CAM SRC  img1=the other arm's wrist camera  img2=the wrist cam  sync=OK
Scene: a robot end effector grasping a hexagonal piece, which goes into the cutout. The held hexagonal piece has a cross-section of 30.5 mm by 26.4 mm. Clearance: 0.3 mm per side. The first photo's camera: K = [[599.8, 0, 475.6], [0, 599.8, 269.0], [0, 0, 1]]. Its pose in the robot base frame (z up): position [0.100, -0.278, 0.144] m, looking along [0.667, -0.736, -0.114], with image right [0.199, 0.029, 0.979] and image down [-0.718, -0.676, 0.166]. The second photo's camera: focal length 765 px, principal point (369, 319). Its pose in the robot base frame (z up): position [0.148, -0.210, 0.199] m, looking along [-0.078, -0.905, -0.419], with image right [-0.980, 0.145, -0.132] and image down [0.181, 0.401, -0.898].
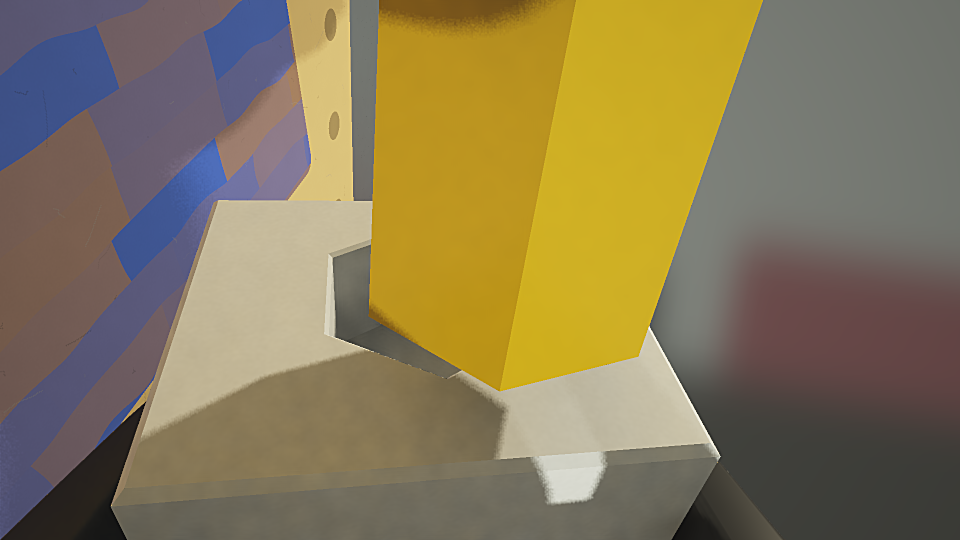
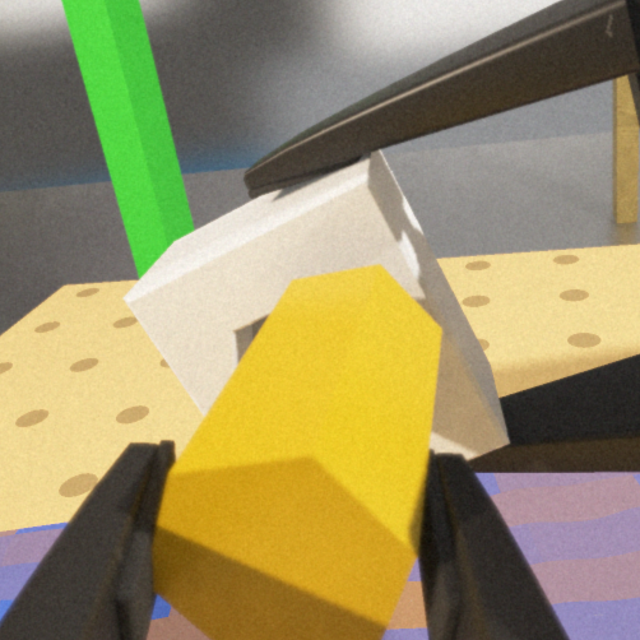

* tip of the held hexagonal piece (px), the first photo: (506, 292)
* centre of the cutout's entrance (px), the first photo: (433, 288)
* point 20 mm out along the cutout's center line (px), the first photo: (443, 155)
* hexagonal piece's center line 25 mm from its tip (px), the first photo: (550, 53)
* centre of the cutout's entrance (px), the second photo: (306, 373)
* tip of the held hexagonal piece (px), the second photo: (354, 343)
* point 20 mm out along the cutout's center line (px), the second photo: (292, 428)
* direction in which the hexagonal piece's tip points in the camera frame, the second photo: [0.13, -0.40, 0.91]
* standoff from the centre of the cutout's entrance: 11.2 mm
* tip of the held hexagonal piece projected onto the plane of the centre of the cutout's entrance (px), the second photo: (357, 317)
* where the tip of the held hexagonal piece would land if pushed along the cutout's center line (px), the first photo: (493, 364)
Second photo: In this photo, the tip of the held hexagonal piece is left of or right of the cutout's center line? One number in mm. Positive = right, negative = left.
7.5
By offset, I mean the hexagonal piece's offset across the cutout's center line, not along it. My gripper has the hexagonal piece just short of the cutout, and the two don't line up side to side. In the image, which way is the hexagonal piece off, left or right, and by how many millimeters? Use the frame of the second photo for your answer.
Right, 7.5 mm
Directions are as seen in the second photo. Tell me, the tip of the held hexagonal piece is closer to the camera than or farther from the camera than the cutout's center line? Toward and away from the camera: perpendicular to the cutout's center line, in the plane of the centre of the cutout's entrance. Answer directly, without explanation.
closer
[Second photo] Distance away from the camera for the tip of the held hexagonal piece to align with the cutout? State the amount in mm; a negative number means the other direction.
13.4
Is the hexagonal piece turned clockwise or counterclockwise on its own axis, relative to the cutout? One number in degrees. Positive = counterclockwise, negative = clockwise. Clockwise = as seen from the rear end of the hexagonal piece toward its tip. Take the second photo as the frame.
-14
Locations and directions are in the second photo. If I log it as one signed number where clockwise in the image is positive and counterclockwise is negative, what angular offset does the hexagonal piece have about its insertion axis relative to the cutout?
14°
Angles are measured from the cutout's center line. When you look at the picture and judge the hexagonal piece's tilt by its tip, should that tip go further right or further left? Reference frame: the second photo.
The tip should go further left.
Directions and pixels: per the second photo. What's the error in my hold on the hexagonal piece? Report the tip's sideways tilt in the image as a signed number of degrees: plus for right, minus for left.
5°
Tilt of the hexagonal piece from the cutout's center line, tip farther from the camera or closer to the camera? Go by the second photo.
closer
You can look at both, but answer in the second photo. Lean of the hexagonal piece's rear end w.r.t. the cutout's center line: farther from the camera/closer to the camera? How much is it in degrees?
farther, 2 degrees
